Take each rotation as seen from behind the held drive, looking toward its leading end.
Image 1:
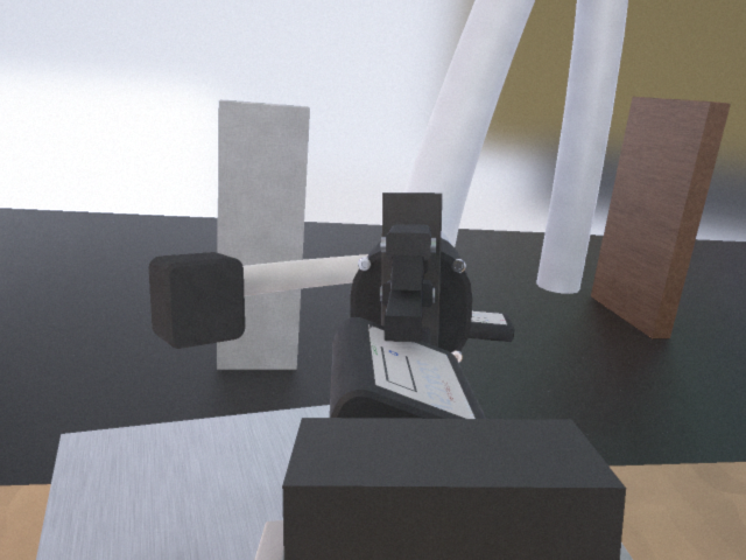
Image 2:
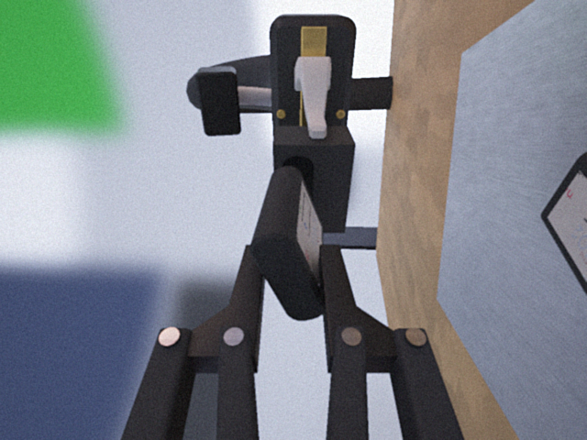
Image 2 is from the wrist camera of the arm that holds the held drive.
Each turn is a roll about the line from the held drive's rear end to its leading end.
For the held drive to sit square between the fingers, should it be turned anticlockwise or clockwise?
clockwise

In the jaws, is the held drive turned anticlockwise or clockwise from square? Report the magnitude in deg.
anticlockwise, 22 degrees
